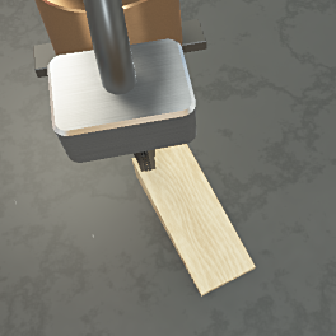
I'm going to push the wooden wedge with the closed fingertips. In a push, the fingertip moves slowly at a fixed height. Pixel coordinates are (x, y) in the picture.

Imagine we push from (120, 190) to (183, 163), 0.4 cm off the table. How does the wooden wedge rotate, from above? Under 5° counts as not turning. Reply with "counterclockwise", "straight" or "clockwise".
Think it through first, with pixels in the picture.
In the picture, it goes mostly right.
The center of mass is at (183, 199).
The push's line passes above the center of mass.
Pushing right, above the center of mass, turns it clockwise.
Answer: clockwise
